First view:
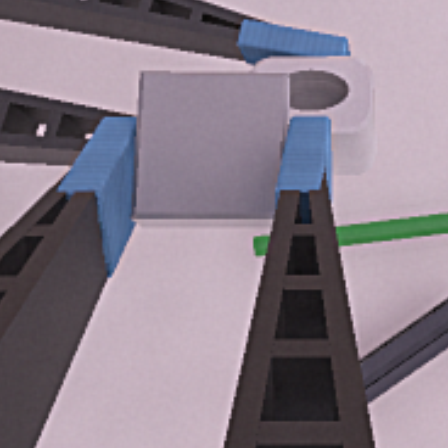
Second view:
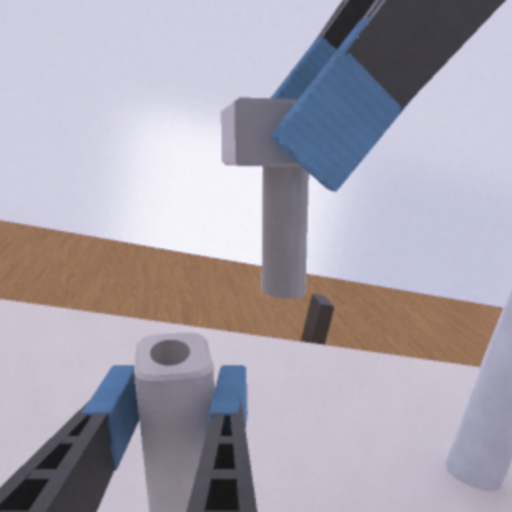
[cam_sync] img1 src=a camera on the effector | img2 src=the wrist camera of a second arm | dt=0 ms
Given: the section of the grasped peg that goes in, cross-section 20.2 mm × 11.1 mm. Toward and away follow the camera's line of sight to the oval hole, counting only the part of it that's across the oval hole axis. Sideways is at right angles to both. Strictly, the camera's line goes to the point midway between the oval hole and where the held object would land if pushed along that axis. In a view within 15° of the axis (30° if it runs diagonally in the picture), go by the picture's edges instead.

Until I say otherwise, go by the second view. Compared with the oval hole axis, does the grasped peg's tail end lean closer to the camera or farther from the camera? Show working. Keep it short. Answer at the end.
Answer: If it were straight, the grasped peg would be seen about 74° from end-on
It's seen about 78° from end-on
Its tail end leans 78 - 74 = 4° farther from the camera, so its tip points closer to the camera
Answer: Farther
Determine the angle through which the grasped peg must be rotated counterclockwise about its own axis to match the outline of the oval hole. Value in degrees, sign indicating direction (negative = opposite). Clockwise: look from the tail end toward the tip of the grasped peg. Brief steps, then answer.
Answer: Across its tip, its midline runs from (262, 291) to (303, 290)
Matched to the oval hole, that would run from (262, 291) to (303, 290)
So it's rolled about 0°
Answer: 0
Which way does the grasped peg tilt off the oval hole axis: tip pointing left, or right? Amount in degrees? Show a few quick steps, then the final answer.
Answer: Tip at (283, 290)
30 mm back along its center line: (285, 169)
If it were straight, that would be at (282, 170)
The difference has a component of 4.0 px right
At about 4.1 px/mm, that's 4.0 / 4.1 = 1.0 mm
Its tail end leans asin(1.0 / 30) = 2° that way, so its tip points left
Answer: 2° left
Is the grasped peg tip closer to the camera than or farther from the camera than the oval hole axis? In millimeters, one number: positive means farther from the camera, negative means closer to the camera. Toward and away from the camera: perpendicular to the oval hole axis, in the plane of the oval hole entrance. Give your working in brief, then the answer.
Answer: The second view: tip at (283, 290), oval hole at (170, 351)
The first view: tip at (231, 184), oval hole at (310, 90)
Let g be the gap along the axis, d the offset away from the second view's camera, and s the offset to the right in the second view
s ≈ 31.3 mm
In the second view it looks 13.5 mm out along the axis: 0.93 g + 0.37 d - 0.04 s = 13.5
In the first view it looks -23.1 mm across the axis (right is positive): 0.94 d - 0.33 s = -23.1
Solving: g = 21.3 mm, d = -13.6 mm
Answer: -13.6
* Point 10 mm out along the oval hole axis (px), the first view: (307, 78)
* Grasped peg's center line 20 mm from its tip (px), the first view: (223, 168)
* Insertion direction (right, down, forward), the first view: [0.02, 0.30, 0.95]
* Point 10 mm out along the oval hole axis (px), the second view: (167, 318)
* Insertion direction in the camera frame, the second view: [0.00, 0.93, 0.37]
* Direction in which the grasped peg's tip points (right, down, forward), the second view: [-0.02, 0.96, 0.29]
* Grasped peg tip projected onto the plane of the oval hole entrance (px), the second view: (283, 365)
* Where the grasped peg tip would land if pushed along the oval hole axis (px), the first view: (244, 202)
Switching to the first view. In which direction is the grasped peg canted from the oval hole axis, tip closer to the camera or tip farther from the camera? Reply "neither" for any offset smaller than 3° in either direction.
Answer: Farther
